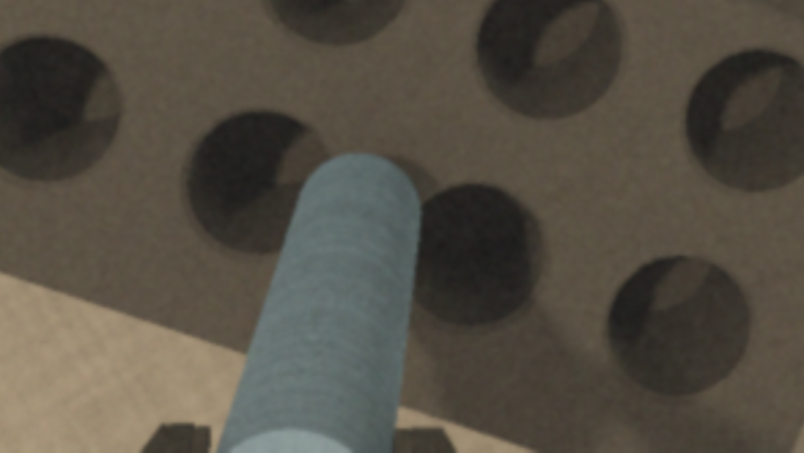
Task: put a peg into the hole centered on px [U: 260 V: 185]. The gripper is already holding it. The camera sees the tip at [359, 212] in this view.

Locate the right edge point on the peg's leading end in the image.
[419, 225]
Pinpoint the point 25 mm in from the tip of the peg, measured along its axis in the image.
[340, 297]
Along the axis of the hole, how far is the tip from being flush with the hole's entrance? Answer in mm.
9.3 mm
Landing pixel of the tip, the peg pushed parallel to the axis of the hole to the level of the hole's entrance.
[361, 187]
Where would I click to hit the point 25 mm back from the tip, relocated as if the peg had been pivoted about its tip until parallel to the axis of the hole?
[350, 294]
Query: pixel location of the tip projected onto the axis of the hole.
[252, 211]
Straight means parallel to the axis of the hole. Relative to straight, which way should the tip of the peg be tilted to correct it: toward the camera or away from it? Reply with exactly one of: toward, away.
away
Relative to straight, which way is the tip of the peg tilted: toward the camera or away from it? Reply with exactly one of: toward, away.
toward
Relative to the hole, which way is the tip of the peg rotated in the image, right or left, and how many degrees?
Right, 3 degrees
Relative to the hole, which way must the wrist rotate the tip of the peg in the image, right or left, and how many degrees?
Left, 3 degrees
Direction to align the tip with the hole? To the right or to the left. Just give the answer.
left
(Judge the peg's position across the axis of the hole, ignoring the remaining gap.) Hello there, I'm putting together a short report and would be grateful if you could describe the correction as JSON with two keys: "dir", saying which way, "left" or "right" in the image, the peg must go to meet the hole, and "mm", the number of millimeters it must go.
{"dir": "left", "mm": 16.4}
